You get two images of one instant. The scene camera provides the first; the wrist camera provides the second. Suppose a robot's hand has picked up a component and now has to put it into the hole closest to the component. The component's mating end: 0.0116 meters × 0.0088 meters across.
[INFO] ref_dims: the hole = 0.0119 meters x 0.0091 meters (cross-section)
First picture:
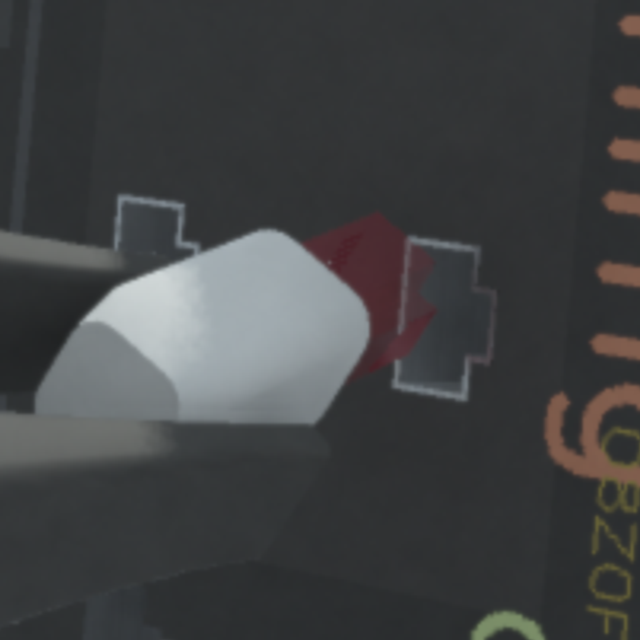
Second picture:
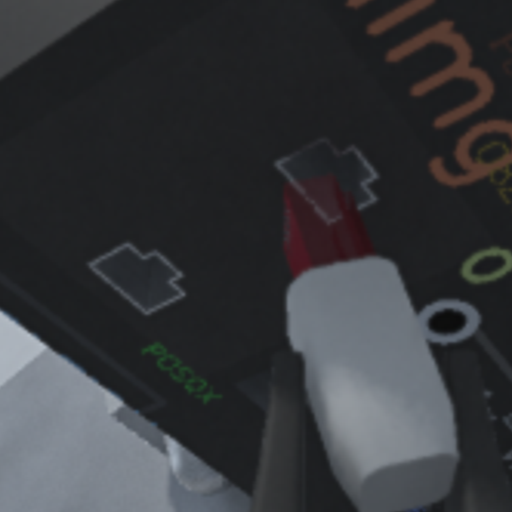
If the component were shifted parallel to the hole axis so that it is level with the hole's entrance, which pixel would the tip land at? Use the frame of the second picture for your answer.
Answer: [307, 175]
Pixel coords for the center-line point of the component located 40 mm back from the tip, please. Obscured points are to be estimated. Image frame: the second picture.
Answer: [402, 471]
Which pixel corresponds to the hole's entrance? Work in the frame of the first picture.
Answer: [436, 318]
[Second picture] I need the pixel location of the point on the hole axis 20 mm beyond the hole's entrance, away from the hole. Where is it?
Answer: [329, 293]
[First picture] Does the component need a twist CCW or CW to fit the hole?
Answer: It needs a 34° twist CCW.
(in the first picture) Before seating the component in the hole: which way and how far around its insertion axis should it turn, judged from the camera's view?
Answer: counterclockwise 34°
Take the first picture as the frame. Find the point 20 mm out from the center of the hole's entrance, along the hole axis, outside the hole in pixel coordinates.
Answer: [283, 319]
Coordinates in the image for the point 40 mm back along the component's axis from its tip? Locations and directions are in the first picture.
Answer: [119, 400]
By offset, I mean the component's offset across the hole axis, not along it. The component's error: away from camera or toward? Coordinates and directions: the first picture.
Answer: Away from the camera.
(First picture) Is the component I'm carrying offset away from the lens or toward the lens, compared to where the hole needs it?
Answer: It's offset away from the lens.
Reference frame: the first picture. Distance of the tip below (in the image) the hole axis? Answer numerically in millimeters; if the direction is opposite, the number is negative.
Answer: -2
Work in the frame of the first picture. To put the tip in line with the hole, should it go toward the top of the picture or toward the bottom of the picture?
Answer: down
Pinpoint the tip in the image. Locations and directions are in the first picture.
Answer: [375, 289]
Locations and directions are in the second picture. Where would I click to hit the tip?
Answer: [307, 210]
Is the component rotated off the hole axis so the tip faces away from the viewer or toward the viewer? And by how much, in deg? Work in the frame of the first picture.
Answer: away, 9°
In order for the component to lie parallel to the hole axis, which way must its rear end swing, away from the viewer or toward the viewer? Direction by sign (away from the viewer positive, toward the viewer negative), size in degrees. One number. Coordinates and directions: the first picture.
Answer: 9
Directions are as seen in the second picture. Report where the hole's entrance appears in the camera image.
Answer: [327, 181]
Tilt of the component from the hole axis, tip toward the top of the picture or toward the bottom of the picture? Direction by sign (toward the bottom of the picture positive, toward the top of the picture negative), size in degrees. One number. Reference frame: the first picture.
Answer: -12
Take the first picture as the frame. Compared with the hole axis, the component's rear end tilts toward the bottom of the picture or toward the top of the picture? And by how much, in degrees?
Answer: down, 12°
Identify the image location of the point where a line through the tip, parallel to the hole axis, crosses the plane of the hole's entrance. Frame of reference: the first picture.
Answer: [424, 289]
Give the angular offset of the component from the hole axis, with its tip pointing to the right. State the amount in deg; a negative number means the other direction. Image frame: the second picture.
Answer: -15
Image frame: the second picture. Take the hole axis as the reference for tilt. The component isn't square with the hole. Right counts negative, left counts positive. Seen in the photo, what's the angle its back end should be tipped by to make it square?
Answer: 15°
